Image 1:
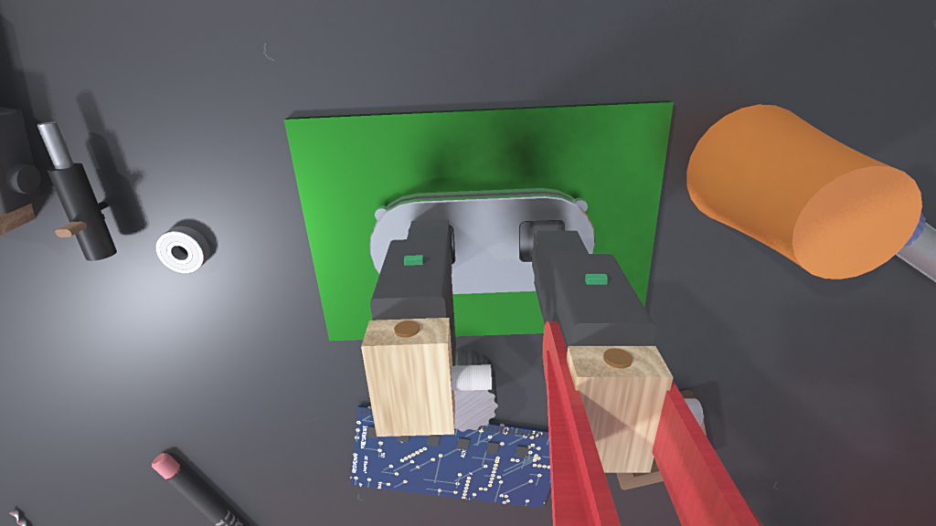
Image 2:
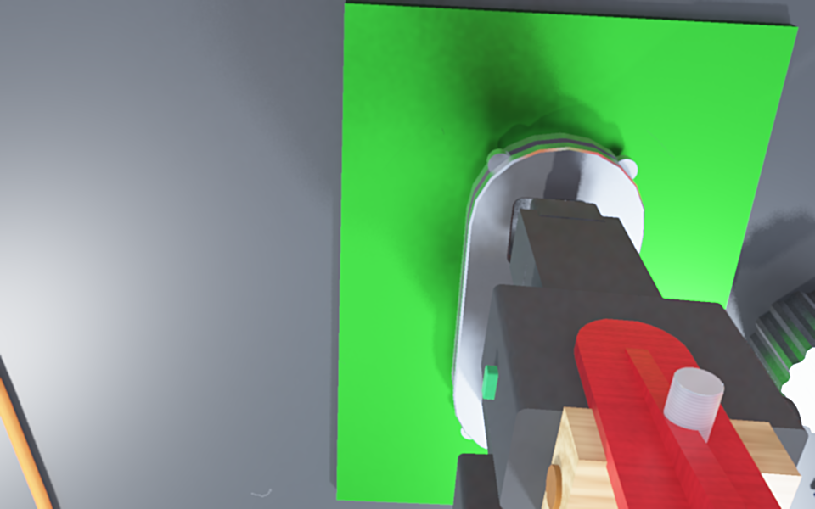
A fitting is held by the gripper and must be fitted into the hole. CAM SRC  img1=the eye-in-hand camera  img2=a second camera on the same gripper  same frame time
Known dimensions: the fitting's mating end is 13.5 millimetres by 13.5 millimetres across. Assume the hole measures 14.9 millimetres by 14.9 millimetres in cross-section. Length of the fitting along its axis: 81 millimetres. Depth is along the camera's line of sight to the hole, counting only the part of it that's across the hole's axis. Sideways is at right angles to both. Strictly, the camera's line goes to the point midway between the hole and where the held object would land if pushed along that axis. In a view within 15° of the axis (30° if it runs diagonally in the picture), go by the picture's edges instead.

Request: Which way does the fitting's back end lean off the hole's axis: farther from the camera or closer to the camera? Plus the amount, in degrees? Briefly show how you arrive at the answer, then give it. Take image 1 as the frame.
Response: If it were straight, the fitting would be seen about 27° from end-on
It's seen about 27° from end-on
Its back end leans 27 - 27 = 0°
Final answer: 0°
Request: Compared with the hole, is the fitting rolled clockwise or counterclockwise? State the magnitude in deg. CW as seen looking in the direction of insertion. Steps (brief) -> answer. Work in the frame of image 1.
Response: Across its tip, its midline runs from (533, 249) to (570, 249)
Matched to the hole, that would run from (533, 250) to (570, 249)
So it's rolled about 2° clockwise
Final answer: 2° clockwise
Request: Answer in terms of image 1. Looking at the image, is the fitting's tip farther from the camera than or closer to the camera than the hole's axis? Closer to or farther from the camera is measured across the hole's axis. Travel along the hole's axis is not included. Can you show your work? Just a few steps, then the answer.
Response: Image 1: tip at (552, 249), hole at (541, 241)
Image 2: tip at (558, 229), hole at (547, 233)
Let g be the gap along the axis, d the offset away from image 1's camera, and s the offset to the right in image 1
s ≈ 2.5 mm
In image 1 it looks 3.8 mm out along the axis: 0.44 g + 0.9 d - 0.01 s = 3.8
In image 2 it looks 2.4 mm across the axis (right is positive): 1.0 d + 0.1 s = 2.4
Solving: g = 4.3 mm, d = 2.2 mm
Final answer: farther
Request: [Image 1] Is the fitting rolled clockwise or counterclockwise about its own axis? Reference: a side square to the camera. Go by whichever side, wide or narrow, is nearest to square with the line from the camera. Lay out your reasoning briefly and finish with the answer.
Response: Across its tip, its midline runs from (533, 249) to (570, 249)
Square to the camera, that would run from (534, 256) to (570, 243)
So it's rolled about 22° clockwise
Final answer: clockwise
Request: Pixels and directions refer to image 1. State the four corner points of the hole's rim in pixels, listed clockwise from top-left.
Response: (520, 222), (563, 220), (562, 259), (520, 261)
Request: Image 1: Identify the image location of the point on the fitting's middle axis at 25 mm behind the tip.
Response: (565, 285)
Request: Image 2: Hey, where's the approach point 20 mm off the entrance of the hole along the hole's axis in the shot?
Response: (562, 279)
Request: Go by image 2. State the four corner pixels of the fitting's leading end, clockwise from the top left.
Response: (532, 197), (595, 203), (583, 260), (522, 254)
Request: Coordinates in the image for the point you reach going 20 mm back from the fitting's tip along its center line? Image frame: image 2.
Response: (576, 276)
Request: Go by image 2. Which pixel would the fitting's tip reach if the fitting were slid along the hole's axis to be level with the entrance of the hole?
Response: (555, 220)
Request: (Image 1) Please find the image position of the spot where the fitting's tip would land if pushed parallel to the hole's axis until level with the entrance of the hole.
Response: (550, 244)
